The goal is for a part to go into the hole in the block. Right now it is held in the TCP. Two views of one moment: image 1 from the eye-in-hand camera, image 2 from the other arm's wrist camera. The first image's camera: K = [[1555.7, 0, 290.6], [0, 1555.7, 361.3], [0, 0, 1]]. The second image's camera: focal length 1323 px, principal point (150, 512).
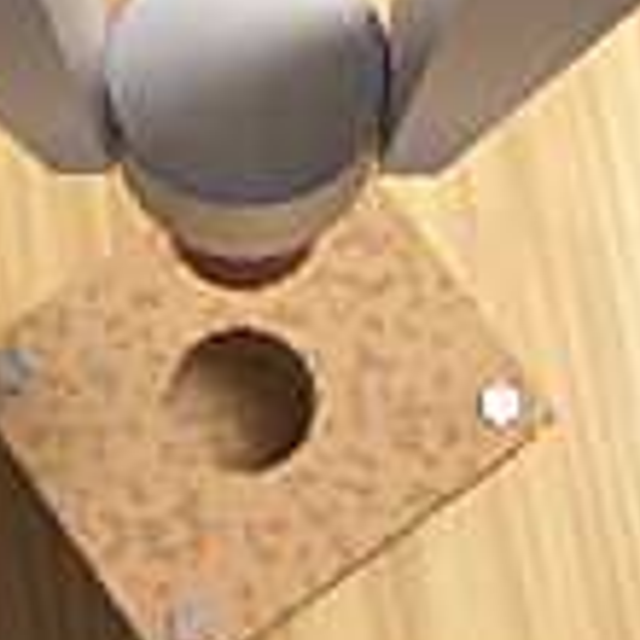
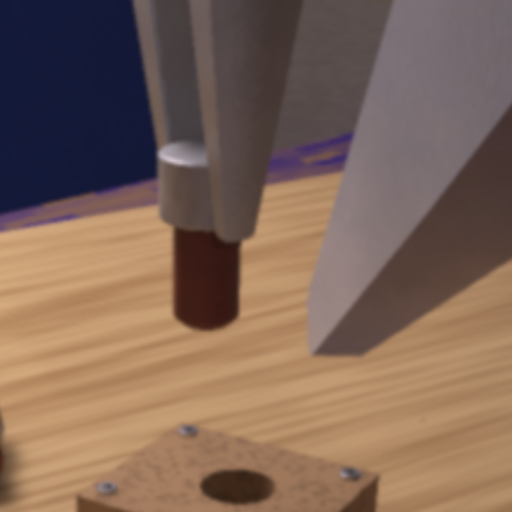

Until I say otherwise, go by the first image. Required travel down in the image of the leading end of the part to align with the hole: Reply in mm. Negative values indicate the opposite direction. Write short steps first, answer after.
Tip at (243, 222), hole at (242, 400)
Gap along the axis ≈ 44.0 mm
Pushed straight in, it lands at (241, 327)
Its miss has a component of 73.1 px up in the image
Scale that way ≈ 7.86 px/mm
Offset = 73.1 / 7.86 = 9.3 mm
So: +9.3
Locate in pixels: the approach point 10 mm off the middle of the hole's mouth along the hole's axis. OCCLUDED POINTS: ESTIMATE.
(242, 384)
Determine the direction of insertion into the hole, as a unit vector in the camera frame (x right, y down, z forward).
[-0.04, 0.21, 0.98]
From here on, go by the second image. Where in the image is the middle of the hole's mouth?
(238, 486)
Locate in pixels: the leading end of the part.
(206, 322)
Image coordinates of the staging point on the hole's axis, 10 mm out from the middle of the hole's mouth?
(239, 449)
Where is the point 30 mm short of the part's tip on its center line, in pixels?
(208, 190)
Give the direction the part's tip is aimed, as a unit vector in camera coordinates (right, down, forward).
[0.01, 0.87, 0.48]
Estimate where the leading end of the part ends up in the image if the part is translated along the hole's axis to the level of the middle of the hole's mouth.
(203, 493)
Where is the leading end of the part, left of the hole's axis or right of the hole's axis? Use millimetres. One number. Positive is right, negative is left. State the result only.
-8.4
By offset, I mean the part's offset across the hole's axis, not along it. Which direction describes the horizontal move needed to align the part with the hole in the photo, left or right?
Right
